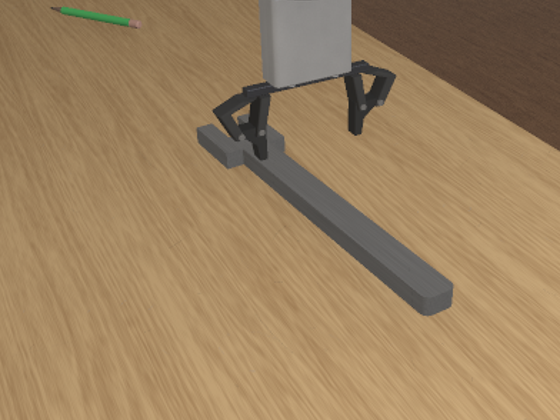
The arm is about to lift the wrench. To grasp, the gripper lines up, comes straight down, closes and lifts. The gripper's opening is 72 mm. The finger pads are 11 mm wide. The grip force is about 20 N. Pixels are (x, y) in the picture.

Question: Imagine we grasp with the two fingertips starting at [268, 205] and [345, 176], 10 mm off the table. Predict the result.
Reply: It's held firmly, and lifts cleanly.
